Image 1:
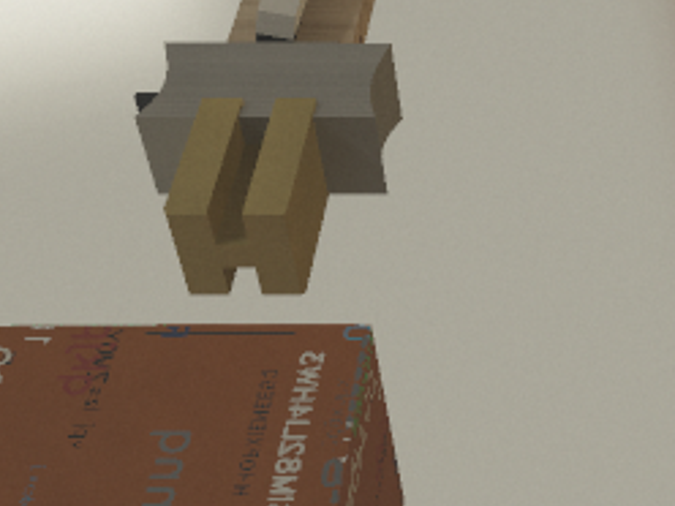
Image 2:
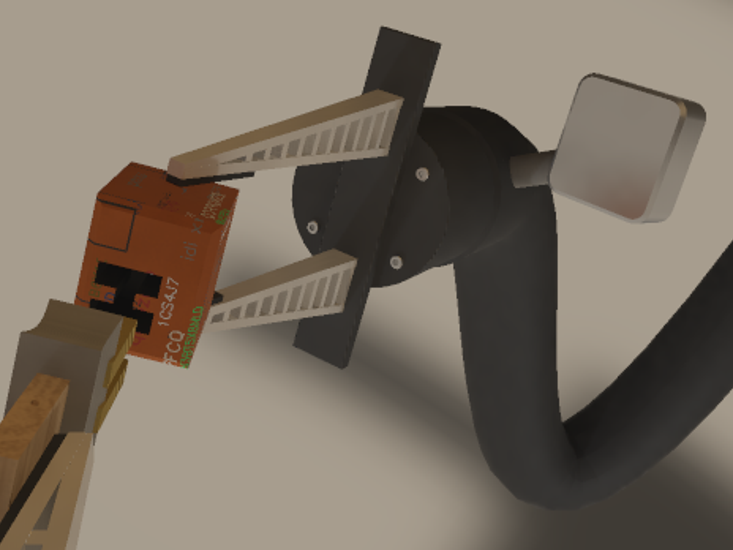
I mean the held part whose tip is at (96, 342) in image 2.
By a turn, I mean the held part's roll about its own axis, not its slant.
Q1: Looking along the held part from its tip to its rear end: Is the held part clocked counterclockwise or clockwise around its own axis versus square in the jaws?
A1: Counterclockwise
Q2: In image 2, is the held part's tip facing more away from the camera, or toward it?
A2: Away
